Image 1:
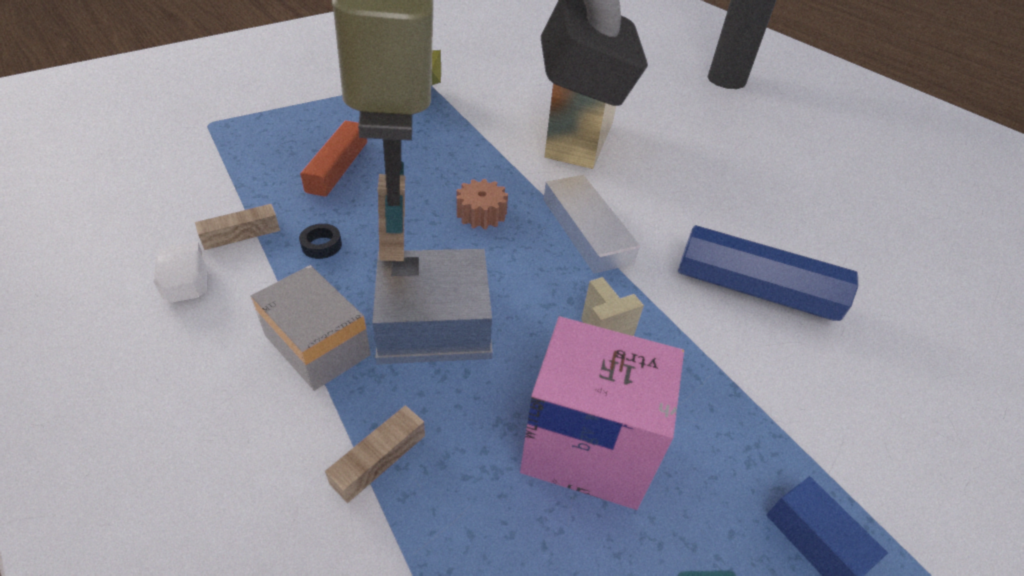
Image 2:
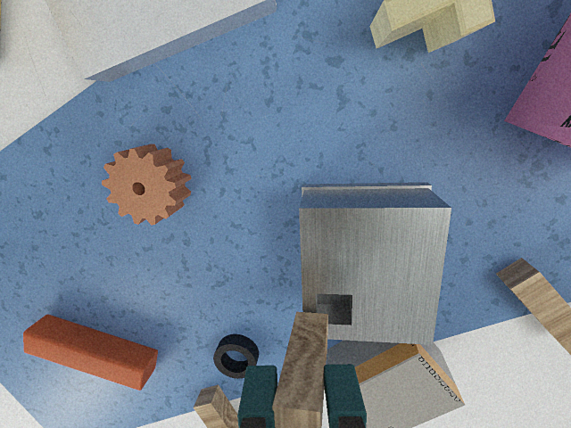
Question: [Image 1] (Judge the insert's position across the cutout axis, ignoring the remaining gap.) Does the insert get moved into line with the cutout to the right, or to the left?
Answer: right
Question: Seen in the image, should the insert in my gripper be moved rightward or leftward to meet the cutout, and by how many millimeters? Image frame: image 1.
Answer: Rightward, 6.9 mm
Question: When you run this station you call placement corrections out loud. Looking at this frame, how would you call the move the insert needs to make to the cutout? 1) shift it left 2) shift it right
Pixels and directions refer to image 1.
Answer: 2
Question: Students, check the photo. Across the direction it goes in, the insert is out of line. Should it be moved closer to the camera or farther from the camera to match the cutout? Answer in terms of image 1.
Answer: Closer
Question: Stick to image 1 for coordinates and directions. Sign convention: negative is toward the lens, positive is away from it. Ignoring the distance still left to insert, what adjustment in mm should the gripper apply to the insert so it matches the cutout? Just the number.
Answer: -10.3
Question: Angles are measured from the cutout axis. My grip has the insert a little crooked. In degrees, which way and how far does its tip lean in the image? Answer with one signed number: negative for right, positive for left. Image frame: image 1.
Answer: 5°
